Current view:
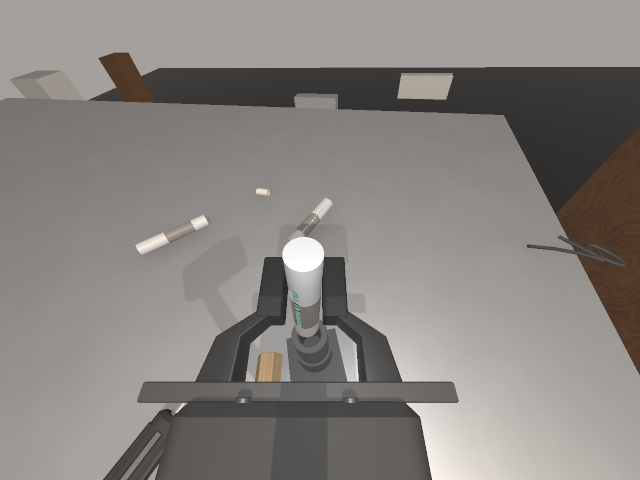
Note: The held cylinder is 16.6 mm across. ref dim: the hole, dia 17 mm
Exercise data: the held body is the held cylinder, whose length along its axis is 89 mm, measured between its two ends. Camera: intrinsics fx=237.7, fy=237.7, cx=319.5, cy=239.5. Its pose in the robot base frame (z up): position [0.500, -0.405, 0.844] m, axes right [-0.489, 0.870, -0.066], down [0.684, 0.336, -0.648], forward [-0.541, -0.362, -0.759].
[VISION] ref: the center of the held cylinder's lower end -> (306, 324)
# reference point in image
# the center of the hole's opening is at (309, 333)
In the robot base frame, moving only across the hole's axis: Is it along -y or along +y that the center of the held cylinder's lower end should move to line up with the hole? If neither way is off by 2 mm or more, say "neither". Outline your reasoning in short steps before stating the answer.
Move right ≈ -0.1 mm, along [-0.73, 0.68, 0.00]
Move to the far side ≈ 0.0 mm, along [-0.68, -0.73, 0.00]
y: -0.1 × 0.68 + 0.0 × -0.73 = -0.1 mm
Final answer: neither
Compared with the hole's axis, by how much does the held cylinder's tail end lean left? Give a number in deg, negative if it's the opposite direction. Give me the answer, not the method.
-4
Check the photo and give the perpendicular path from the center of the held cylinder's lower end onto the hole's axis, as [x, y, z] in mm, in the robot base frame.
[0.1, 0.0, 0.0]
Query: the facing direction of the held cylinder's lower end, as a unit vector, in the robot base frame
[-0.01, -0.11, -0.99]
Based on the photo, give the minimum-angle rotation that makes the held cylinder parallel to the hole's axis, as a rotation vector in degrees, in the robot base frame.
[6, 0, 0]
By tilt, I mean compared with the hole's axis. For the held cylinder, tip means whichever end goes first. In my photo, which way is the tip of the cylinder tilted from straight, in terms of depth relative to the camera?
Away from the camera
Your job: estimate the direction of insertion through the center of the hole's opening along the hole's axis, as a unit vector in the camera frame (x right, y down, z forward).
[0.07, 0.65, 0.76]
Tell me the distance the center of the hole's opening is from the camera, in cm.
19.3 cm
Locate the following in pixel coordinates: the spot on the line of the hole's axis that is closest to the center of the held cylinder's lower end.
(306, 324)
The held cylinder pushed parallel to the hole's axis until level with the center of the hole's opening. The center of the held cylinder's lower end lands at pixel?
(309, 333)
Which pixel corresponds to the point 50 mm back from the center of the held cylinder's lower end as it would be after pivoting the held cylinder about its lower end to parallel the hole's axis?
(296, 289)
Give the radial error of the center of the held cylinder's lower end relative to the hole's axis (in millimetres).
0.1 mm
